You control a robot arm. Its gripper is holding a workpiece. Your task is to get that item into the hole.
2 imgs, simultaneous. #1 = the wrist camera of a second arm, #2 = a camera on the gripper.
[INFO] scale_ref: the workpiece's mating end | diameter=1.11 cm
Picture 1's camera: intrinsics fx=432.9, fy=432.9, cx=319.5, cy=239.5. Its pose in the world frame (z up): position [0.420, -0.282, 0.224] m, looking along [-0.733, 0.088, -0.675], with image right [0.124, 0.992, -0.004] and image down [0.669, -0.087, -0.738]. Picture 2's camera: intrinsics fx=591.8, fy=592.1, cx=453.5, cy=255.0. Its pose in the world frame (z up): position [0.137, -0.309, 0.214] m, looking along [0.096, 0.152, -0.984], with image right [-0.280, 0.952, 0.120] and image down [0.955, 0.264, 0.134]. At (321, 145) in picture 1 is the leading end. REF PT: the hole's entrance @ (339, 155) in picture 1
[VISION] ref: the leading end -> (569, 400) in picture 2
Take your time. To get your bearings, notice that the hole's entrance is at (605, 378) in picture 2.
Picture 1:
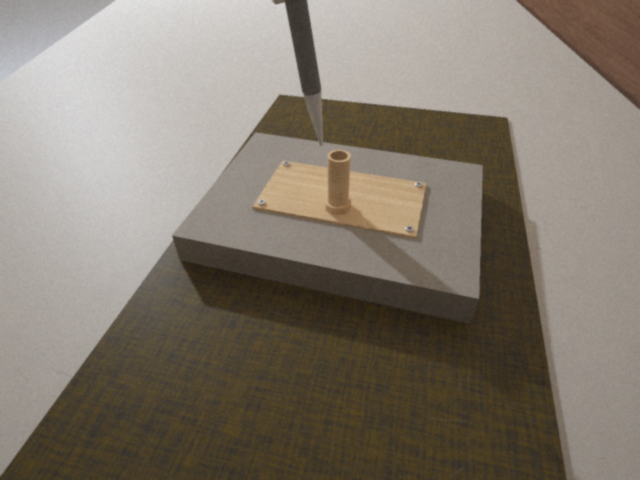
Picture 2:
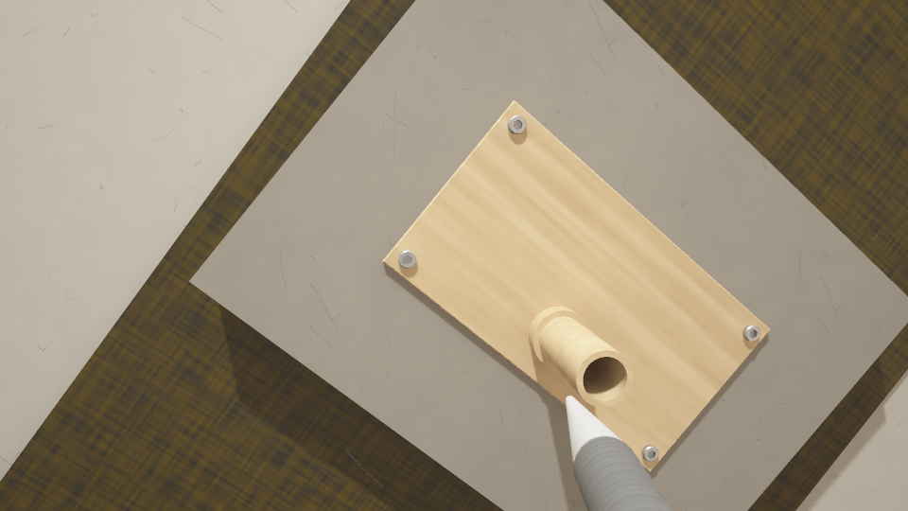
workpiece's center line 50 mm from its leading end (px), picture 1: (307, 68)
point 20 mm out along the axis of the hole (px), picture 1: (339, 128)
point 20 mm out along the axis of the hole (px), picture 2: (637, 408)
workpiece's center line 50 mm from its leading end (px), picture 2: (624, 503)
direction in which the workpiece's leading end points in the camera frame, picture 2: [0.02, -0.08, 1.00]
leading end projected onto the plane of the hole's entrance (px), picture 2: (556, 383)
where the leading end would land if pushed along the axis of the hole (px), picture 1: (321, 160)
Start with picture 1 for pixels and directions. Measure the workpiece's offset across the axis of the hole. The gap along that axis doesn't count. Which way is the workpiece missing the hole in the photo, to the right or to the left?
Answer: It's missing it to the left.
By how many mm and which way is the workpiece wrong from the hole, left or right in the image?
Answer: 12 mm left
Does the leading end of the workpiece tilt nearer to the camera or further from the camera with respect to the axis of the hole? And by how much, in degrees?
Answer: further, 1 degree
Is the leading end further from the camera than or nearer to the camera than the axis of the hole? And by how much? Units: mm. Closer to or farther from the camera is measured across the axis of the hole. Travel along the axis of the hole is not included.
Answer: nearer, 6 mm
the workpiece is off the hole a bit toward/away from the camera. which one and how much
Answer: toward, 6 mm
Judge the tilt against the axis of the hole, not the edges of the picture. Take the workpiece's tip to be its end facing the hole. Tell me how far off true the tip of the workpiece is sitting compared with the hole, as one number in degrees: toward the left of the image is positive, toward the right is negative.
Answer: -9°
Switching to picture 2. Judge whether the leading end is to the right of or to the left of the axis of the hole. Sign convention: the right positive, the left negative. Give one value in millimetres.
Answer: -13
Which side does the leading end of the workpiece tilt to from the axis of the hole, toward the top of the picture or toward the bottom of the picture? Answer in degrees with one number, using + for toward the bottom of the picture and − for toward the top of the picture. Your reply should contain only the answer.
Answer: 3
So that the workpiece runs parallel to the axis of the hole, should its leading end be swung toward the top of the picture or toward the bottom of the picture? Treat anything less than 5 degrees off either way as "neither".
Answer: neither
